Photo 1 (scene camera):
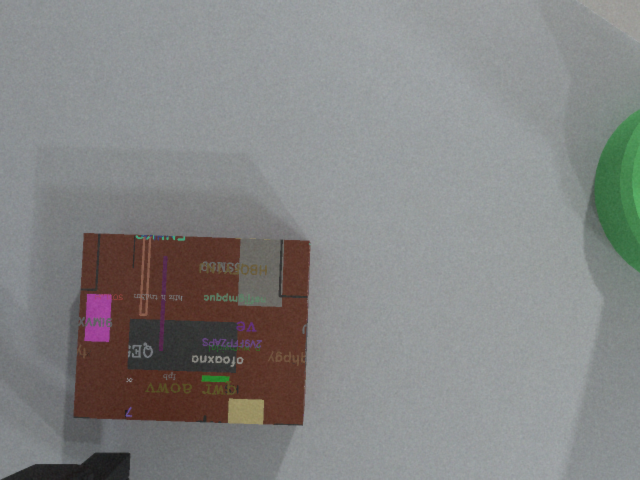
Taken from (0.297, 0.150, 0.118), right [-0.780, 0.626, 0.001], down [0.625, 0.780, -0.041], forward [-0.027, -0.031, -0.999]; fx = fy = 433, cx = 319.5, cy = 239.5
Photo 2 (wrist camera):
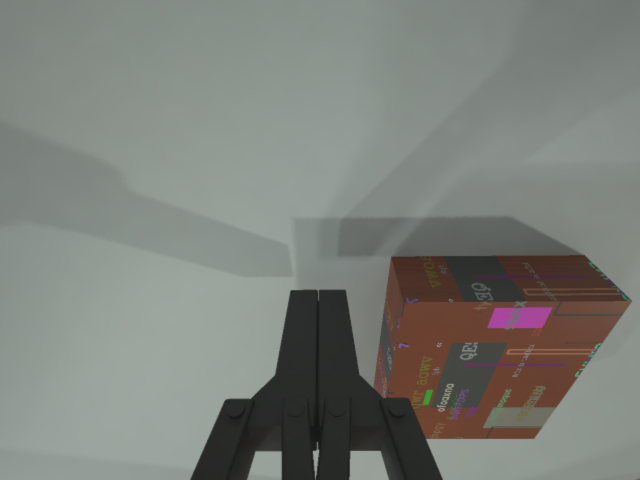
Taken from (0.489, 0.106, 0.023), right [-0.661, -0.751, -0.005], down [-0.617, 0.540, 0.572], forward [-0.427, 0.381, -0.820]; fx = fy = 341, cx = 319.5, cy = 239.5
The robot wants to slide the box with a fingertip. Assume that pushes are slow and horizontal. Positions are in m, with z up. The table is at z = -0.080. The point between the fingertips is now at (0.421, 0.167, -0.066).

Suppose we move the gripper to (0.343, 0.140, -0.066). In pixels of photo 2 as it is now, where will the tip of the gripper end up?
(485, 371)

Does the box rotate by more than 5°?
No.

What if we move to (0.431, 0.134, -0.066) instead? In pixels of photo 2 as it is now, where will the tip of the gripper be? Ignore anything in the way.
(375, 239)

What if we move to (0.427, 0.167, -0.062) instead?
(306, 303)
